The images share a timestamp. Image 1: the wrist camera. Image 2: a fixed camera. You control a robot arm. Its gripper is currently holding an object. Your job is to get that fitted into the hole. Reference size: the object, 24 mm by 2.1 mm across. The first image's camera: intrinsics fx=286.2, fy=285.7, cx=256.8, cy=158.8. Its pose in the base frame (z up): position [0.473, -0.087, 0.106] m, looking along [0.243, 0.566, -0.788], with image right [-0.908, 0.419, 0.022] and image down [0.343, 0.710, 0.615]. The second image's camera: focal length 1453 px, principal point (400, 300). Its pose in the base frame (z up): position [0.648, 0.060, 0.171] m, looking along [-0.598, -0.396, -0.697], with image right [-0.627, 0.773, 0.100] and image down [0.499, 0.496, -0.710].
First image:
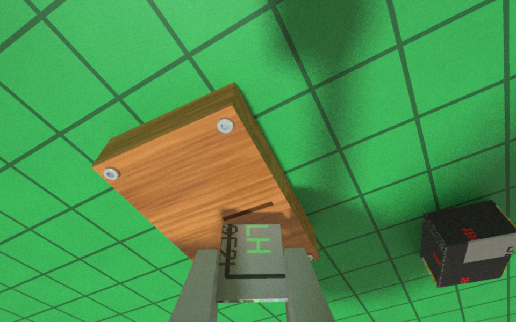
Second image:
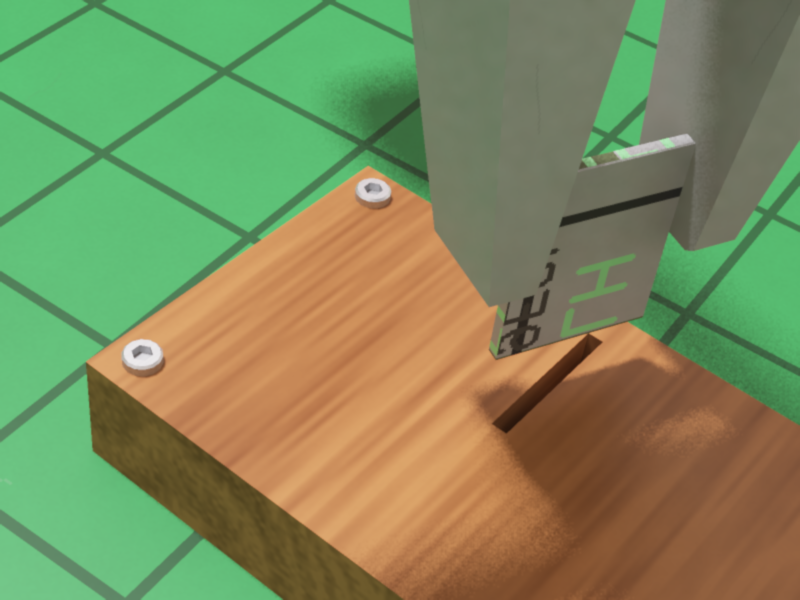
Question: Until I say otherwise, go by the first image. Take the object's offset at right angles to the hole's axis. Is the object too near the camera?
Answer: Yes
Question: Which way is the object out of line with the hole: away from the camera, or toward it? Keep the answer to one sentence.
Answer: It is out of line toward the camera.
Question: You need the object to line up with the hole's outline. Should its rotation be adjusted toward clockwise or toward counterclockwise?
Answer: It should be adjusted toward counterclockwise.
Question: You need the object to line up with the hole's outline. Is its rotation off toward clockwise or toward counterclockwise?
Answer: It's off toward clockwise.
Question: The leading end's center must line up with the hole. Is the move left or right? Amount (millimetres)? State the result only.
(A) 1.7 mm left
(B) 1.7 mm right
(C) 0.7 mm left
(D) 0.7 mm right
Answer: A
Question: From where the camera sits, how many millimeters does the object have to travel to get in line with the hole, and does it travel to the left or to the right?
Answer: 1.7 mm, to the left
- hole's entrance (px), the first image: (247, 211)
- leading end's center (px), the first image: (251, 224)
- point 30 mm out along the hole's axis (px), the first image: (246, 274)
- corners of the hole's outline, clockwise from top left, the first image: (221, 217), (271, 201), (273, 204), (224, 221)
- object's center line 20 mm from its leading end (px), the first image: (251, 268)
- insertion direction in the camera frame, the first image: [-0.02, -0.62, 0.79]
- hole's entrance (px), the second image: (549, 381)
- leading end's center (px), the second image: (566, 334)
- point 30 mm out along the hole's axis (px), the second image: (588, 225)
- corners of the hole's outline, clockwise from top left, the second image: (491, 423), (588, 332), (603, 341), (506, 433)
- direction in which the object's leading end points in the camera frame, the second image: [-0.10, 0.71, 0.70]
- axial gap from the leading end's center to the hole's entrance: 8.3 mm
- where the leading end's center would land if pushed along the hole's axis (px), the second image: (556, 374)
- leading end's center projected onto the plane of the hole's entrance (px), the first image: (251, 210)
